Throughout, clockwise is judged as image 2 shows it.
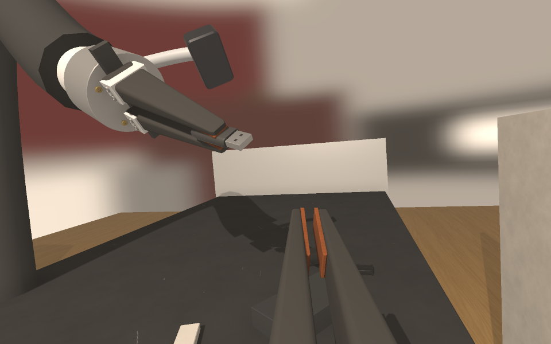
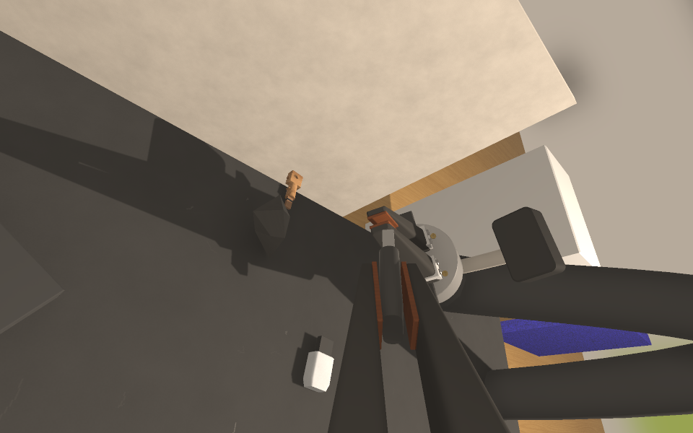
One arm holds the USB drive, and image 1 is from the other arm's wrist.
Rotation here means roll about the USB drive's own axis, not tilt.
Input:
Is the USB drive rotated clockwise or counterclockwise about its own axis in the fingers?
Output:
counterclockwise
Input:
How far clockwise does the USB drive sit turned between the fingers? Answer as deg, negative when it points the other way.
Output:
-6
